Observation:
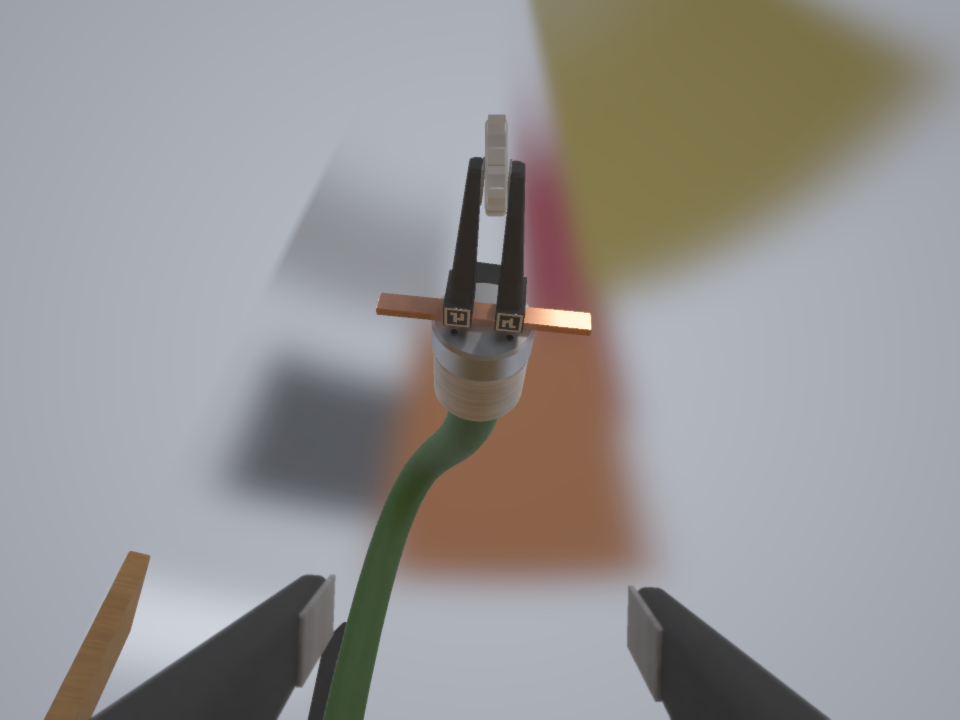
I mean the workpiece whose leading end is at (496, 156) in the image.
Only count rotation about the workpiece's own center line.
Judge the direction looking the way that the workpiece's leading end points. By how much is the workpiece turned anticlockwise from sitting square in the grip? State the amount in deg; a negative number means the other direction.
-6
